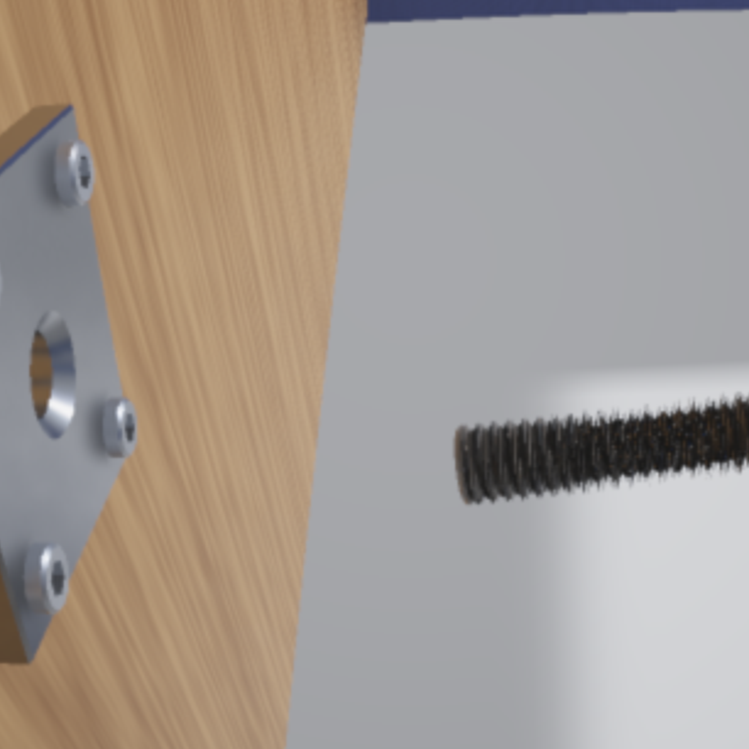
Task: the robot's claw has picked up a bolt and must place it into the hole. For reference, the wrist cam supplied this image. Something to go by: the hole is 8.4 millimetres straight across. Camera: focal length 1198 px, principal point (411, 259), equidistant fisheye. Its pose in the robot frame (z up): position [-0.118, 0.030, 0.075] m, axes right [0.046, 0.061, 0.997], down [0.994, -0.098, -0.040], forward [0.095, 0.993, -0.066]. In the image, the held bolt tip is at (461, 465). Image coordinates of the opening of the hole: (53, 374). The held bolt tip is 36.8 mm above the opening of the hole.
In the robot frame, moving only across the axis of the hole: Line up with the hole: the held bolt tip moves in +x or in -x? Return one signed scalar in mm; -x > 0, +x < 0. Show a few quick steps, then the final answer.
Move down in the image ≈ -9.2 mm, along [0.97, -0.23, 0.00]
Move away from the camera ≈ -9.4 mm, along [0.23, 0.97, 0.00]
x: -9.2 × 0.97 + -9.4 × 0.23 = -11.1 mm
Answer: 11.1

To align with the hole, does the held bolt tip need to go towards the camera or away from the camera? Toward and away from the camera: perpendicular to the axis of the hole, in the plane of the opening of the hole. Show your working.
Tip at (461, 465), hole at (53, 374)
Gap along the axis ≈ 36.8 mm
Pushed straight in, it lands at (89, 471)
Its miss has a component of 33.4 px away from the camera
Scale that way ≈ 3.57 px/mm
Offset = 33.4 / 3.57 = 9.4 mm
Answer: towards

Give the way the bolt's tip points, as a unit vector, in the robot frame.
[0.10, 0.12, -0.99]

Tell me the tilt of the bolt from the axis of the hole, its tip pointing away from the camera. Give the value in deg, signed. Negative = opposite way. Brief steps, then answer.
If it were straight, the bolt would be seen about 88° from end-on
It's seen about 80° from end-on
Its tail end leans 88 - 80 = 8° towards the camera, so its tip points away from the camera
Answer: 8

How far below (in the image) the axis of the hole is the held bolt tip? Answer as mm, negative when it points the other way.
9.2

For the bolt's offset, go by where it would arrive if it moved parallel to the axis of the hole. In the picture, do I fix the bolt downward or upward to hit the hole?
Fix it upward in the picture.
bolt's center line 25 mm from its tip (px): (726, 434)
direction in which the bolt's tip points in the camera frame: [-0.97, 0.13, 0.19]
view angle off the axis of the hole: 69°
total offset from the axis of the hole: 13.1 mm
